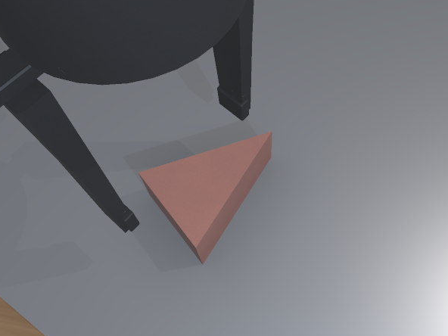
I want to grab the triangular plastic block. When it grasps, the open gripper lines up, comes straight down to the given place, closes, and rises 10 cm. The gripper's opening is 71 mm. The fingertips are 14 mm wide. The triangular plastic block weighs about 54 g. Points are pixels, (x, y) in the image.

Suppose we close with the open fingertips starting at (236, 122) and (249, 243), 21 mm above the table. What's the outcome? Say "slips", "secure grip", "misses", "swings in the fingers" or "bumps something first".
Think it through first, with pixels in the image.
Way in: clear.
The fingers overlap it by 13 mm from their tips.
Width at the pads: 30 mm
Once gripped, the pads press on it about 20° from head-on.
Weight: about 54 g
Center of mass: (206, 193), 22 mm horizontally from the middle of where it's gripped
The pads can hold that.
Answer: secure grip
